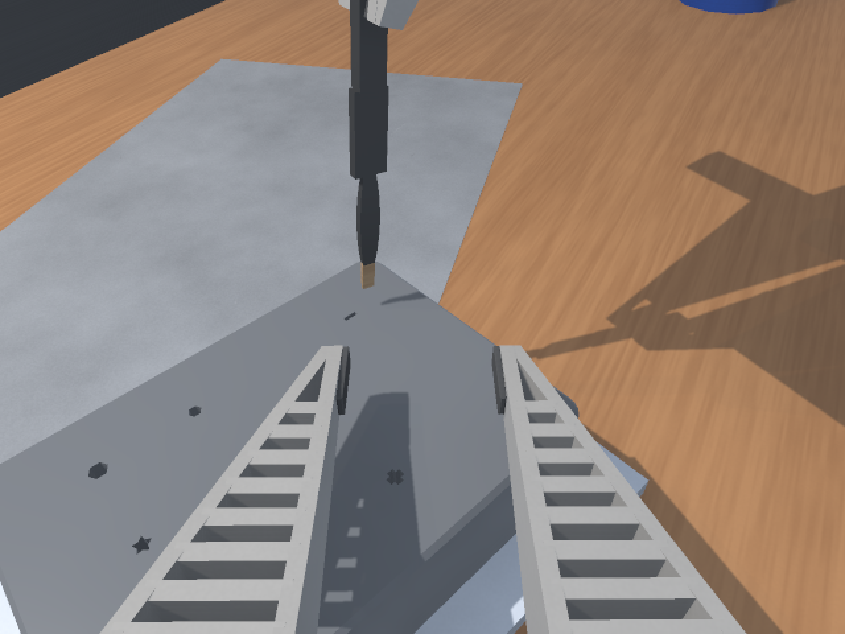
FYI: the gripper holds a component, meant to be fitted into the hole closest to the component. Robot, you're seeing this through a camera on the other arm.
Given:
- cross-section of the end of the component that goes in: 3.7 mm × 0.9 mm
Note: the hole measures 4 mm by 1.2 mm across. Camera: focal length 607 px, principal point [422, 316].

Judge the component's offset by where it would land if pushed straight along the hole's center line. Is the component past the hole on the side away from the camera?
Yes
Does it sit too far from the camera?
Yes.
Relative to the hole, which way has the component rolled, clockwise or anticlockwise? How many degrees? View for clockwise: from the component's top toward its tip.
Hard to tell from this view: somewhere between 20° clockwise and 15° anticlockwise. A closer look or another angle would help.
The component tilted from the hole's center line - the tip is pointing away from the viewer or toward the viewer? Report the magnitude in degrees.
Toward, 1°
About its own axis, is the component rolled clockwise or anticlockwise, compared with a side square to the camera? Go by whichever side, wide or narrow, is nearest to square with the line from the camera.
Anticlockwise
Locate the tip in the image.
[368, 286]
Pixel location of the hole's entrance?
[350, 315]
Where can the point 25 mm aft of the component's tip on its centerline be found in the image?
[368, 211]
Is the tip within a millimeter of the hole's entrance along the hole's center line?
No
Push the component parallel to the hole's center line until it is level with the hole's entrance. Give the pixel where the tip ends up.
[370, 305]
